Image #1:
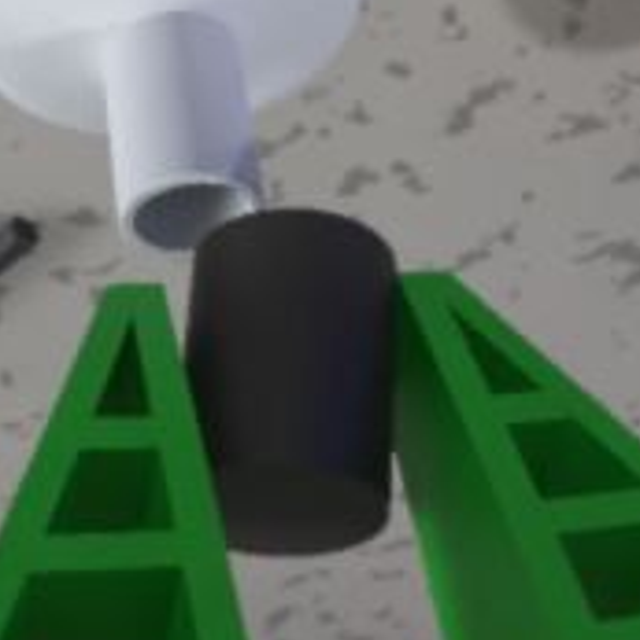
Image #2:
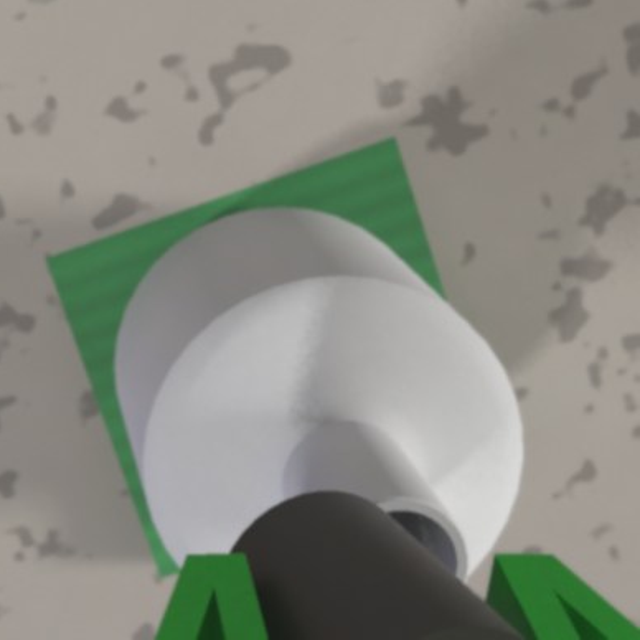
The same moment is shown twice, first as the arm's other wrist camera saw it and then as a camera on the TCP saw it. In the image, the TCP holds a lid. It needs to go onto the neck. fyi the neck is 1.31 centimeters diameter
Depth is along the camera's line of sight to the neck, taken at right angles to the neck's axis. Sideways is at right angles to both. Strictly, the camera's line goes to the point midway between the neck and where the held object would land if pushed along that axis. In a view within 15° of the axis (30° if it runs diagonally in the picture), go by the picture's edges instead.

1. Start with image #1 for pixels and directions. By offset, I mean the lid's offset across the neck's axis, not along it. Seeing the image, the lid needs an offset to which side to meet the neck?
The left
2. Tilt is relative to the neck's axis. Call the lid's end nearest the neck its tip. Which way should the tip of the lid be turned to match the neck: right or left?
Left
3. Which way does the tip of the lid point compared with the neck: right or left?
Right
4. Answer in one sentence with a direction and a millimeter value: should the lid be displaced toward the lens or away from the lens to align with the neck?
It should be displaced 2.7 mm toward the lens.
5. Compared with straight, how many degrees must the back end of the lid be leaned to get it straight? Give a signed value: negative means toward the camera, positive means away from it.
+3°
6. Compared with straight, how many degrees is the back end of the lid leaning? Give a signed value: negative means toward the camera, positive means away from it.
-3°
